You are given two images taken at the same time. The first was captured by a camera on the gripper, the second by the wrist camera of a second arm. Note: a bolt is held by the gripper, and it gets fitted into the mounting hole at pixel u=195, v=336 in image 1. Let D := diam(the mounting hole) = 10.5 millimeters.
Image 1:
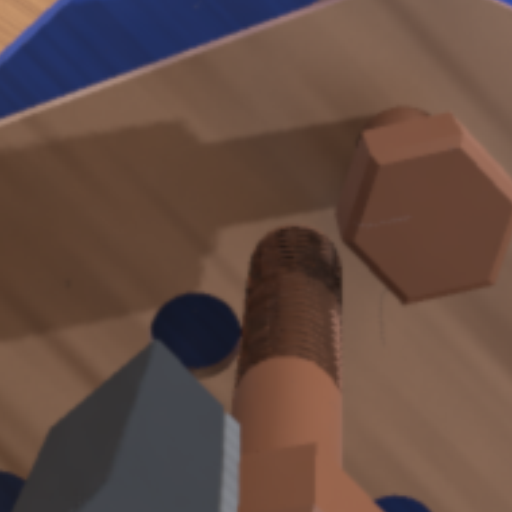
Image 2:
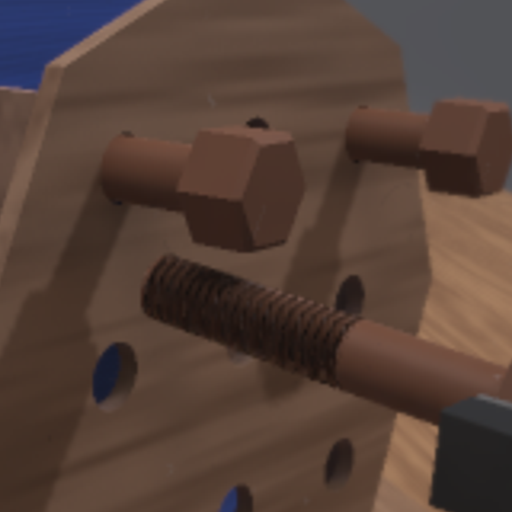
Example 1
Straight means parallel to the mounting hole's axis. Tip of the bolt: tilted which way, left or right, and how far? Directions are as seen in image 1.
5° to the right
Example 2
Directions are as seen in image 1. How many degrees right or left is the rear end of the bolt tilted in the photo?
5° left.
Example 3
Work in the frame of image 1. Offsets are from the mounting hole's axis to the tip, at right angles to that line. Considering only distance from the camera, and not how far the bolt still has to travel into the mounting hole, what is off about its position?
It is too close to the camera
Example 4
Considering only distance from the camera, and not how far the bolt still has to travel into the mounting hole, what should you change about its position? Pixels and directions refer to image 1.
Move it farther from the camera
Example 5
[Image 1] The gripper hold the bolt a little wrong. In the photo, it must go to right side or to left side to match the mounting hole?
Left side
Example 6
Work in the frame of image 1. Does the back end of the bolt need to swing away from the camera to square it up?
No
